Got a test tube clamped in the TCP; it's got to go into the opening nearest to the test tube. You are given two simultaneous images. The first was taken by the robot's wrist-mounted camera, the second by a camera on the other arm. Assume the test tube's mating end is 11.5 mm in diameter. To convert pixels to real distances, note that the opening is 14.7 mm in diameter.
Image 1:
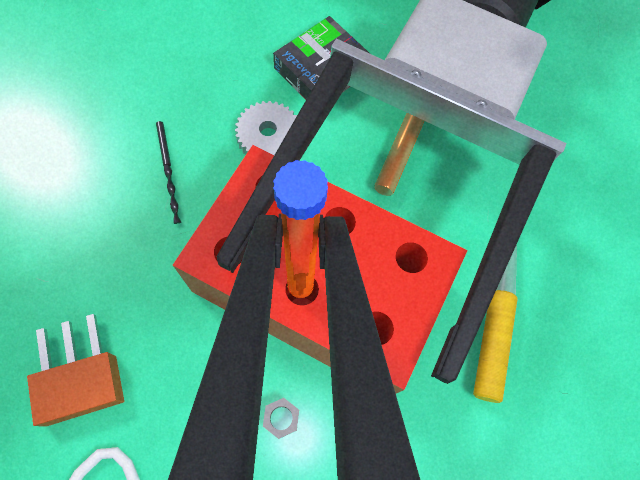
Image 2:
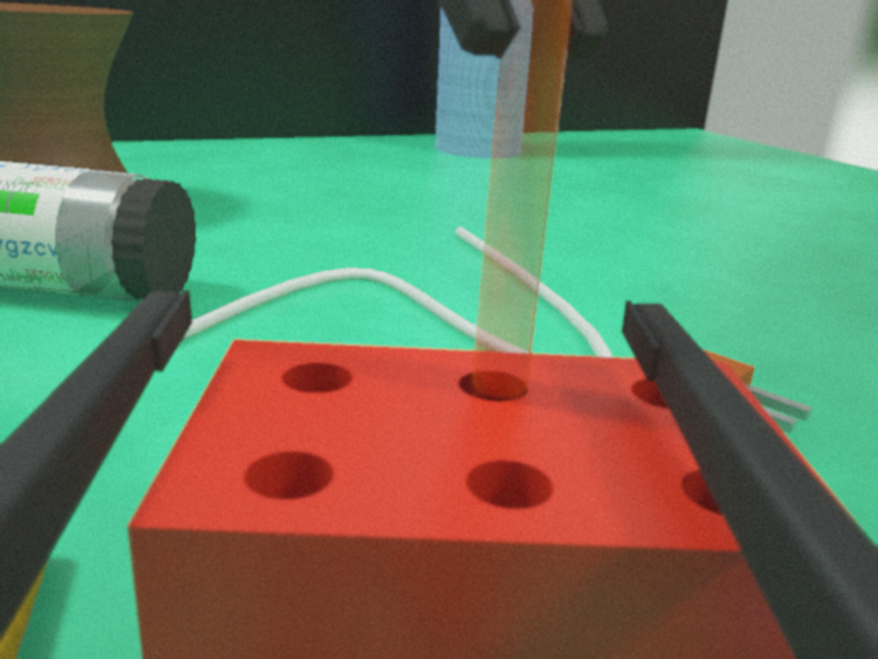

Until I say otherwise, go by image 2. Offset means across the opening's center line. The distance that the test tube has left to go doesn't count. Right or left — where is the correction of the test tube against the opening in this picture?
Left

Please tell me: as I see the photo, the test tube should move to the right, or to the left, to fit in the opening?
To the left

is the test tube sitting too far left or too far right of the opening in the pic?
too far right

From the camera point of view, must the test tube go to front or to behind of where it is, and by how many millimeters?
To behind, 1 mm
